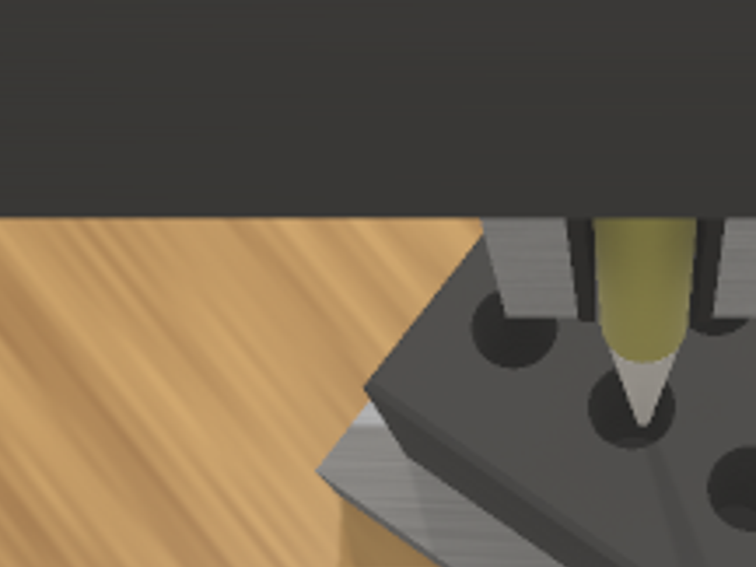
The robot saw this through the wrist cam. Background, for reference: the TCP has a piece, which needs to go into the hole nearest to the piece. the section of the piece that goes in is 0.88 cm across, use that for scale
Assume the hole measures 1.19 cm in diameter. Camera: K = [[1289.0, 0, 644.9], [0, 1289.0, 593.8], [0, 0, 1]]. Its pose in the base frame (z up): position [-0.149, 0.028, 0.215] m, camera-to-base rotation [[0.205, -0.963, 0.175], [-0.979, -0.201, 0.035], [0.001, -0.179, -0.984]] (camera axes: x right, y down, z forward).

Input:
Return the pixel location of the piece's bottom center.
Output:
(643, 419)
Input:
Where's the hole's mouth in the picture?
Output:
(631, 406)
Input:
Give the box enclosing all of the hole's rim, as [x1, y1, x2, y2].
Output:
[587, 365, 675, 449]
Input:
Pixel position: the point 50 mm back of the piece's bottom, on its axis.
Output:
(644, 256)
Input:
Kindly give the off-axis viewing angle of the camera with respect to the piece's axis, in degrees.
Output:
18°
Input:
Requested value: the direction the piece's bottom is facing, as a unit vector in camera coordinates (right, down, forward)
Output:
[0.00, 0.18, 0.98]
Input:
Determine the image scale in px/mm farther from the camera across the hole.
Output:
7.1
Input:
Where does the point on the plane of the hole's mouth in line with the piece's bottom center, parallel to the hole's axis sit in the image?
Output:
(643, 422)
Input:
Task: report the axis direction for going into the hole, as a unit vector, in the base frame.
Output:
[0.00, 0.00, -1.00]
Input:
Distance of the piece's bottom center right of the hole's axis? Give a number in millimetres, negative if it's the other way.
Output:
+1.5
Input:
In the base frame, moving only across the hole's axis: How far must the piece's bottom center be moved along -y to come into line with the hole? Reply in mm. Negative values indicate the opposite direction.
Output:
-2.0
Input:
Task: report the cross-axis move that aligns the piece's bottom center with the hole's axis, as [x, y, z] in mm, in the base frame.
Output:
[1.8, 2.0, 0.0]
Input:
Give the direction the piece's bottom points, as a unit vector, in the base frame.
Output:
[0.00, 0.00, -1.00]
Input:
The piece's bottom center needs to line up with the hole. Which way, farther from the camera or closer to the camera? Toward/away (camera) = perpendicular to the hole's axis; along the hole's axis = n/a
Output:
Farther
